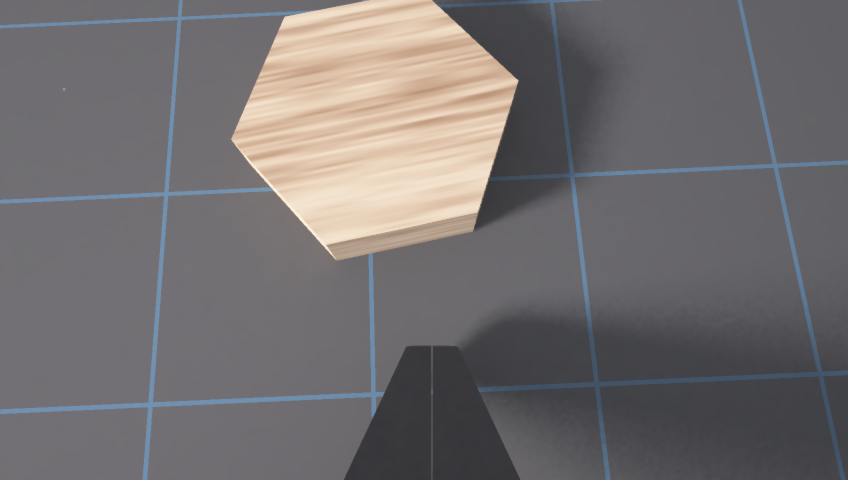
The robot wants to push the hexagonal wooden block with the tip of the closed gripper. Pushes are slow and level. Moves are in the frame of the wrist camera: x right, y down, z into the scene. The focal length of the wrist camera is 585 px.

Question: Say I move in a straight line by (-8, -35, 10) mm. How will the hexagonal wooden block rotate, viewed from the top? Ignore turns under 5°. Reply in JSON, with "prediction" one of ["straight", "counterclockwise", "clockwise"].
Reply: {"prediction": "straight"}
